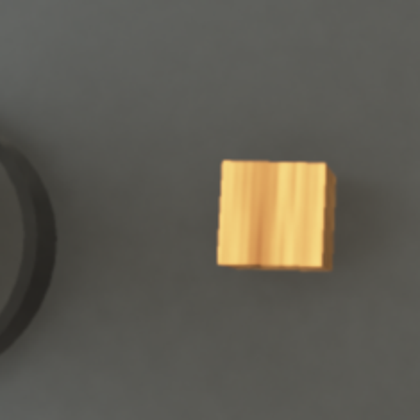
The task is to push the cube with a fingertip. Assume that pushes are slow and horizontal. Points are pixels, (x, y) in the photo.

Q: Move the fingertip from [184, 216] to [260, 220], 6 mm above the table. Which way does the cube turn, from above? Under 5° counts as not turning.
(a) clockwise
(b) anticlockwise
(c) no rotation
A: c

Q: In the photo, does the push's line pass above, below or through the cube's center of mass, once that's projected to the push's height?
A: Through it

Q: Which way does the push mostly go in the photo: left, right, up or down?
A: right
